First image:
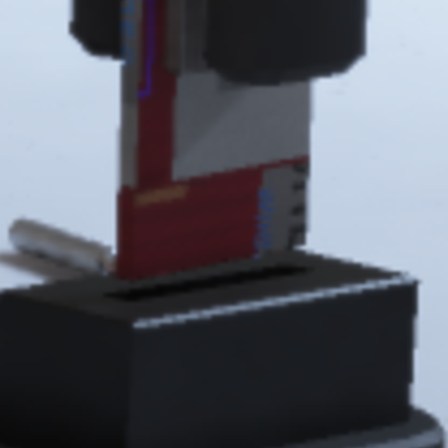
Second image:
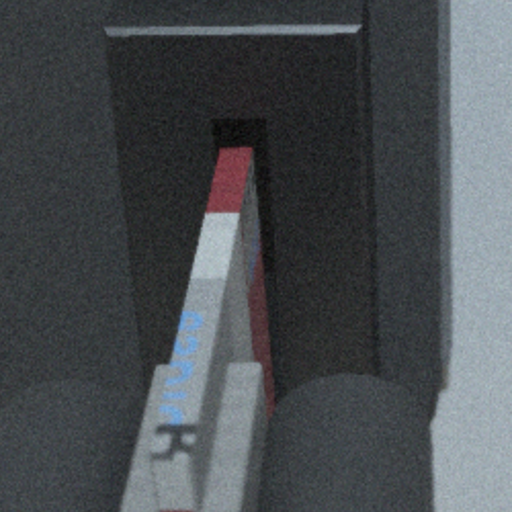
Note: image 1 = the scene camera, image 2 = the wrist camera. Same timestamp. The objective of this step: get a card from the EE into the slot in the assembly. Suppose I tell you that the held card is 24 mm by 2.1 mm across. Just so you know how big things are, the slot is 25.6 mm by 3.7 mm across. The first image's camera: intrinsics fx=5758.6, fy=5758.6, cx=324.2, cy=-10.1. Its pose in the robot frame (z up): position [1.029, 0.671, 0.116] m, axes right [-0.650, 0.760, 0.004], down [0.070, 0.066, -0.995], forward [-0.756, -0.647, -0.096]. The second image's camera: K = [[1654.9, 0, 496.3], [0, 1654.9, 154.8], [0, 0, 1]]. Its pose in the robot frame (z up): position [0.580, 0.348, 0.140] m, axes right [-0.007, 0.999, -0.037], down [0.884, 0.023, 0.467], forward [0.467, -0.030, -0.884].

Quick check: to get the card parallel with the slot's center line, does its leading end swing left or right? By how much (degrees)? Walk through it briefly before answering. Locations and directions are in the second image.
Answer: Leading end at (250, 295)
10 mm back along its center line: (235, 381)
If it were straight, that would be at (236, 378)
The difference has a component of 0.3 px left
At about 15.48 px/mm, that's 0.3 / 15.48 = 0.0 mm
Its back end leans asin(0.0 / 10) = 0° that way
Answer: 0°

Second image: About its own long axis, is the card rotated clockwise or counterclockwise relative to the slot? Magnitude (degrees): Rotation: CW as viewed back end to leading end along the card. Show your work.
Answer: Across its leading end, its midline runs from (235, 295) to (265, 294)
Matched to the slot, that would run from (235, 295) to (265, 295)
So it's rolled about 1° counterclockwise
Answer: Counterclockwise, 1°
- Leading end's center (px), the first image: (211, 262)
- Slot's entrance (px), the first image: (210, 282)
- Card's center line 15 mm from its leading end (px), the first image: (217, 99)
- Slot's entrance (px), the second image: (250, 279)
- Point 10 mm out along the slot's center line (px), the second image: (236, 359)
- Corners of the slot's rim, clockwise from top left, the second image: (211, 119), (266, 118), (286, 423), (236, 424)
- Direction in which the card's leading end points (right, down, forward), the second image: [-0.03, -0.49, 0.87]
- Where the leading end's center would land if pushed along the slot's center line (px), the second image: (253, 280)
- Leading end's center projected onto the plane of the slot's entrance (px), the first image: (210, 283)

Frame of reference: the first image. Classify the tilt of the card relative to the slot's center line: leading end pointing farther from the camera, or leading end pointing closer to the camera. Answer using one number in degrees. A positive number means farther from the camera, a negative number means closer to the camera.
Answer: 1
